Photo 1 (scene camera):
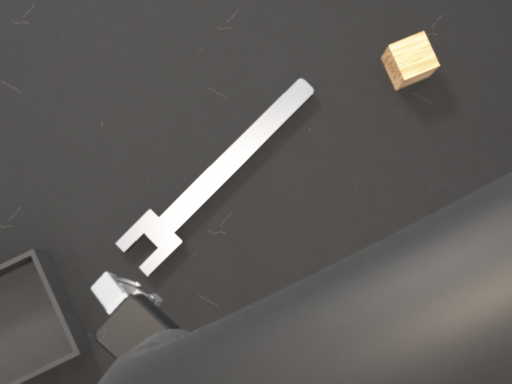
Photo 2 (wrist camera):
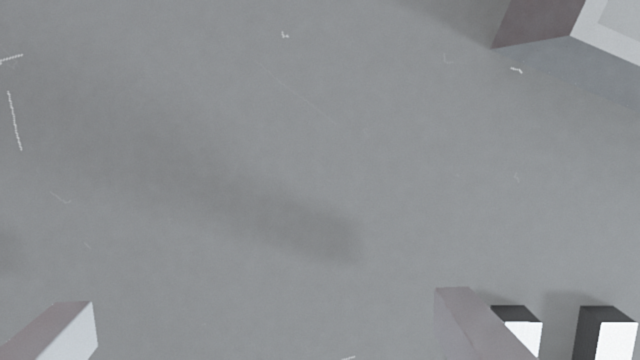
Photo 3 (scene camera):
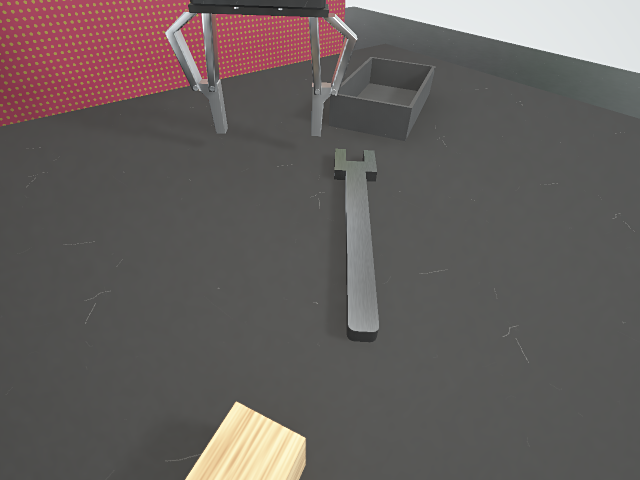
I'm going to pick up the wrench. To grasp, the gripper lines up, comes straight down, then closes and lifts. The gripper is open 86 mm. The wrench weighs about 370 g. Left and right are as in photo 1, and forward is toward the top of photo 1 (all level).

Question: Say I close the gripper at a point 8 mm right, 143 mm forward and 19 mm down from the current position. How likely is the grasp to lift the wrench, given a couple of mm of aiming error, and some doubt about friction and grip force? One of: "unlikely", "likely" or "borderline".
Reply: likely
